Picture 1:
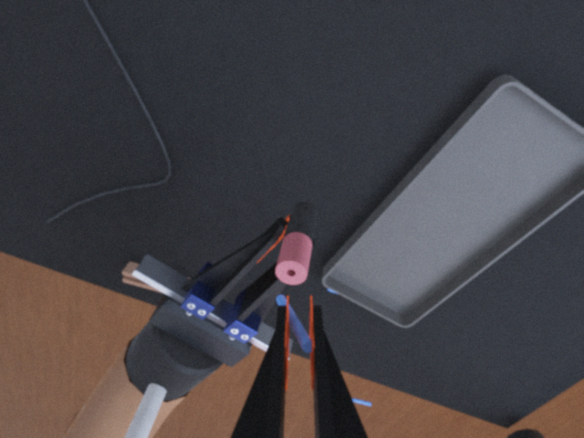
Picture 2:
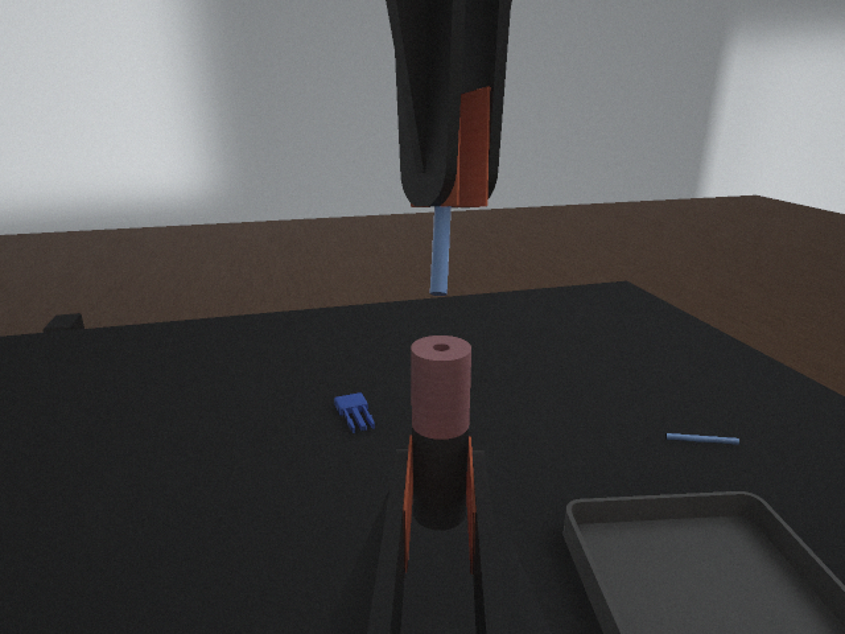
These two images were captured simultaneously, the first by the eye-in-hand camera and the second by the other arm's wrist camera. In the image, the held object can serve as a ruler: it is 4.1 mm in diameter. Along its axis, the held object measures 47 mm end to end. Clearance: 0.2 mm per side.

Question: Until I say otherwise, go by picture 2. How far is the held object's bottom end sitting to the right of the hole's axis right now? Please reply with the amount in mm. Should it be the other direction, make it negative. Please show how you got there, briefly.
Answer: Tip at (438, 294), hole at (441, 347)
Gap along the axis ≈ 15.6 mm
Pushed straight in, it lands at (437, 352)
Its miss has a component of 3.3 px to the left
Scale that way ≈ 3.95 px/mm
Offset = 3.3 / 3.95 = 0.8 mm
Answer: -0.8
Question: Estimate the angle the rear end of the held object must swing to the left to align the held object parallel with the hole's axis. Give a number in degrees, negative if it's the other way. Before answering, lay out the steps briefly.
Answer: Tip at (438, 294)
20 mm back along its center line: (442, 215)
If it were straight, that would be at (439, 211)
The difference has a component of 3.4 px to the right
At about 4.21 px/mm, that's 3.4 / 4.21 = 0.8 mm
Its rear end leans asin(0.8 / 20) = 2° that way, so its tip points to the left
Answer: 2
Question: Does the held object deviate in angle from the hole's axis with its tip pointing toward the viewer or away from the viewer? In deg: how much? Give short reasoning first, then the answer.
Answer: If it were straight, the held object would be seen about 71° from end-on
It's seen about 104° from end-on
Its rear end leans 104 - 71 = 33° away from the viewer, so its tip points toward the viewer
Answer: toward, 33°
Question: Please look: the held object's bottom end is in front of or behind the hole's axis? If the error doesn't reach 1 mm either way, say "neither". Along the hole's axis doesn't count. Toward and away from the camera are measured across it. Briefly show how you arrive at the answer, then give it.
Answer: Picture 2: tip at (438, 294), hole at (441, 347)
Picture 1: tip at (280, 299), hole at (291, 273)
Let g be the gap along the axis, d the offset away from picture 2's camera, and s the offset to the right in picture 2
s ≈ -0.8 mm
In picture 2 it looks 12.8 mm out along the axis: 0.91 g + 0.42 d = 12.8
In picture 1 it looks 12.5 mm out along the axis: 0.69 g - 0.64 d + 0.33 s = 12.5
Solving: g = 15.5 mm, d = -3.2 mm
Answer: in front
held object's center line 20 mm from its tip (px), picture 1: (290, 316)
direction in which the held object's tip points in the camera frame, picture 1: [-0.23, -0.16, 0.96]
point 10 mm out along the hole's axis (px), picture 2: (441, 311)
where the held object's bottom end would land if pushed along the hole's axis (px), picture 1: (286, 275)
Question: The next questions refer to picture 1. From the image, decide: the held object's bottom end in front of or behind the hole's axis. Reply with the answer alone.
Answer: behind
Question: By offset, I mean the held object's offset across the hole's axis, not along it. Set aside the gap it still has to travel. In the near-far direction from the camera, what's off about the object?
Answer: It's too far from the camera.
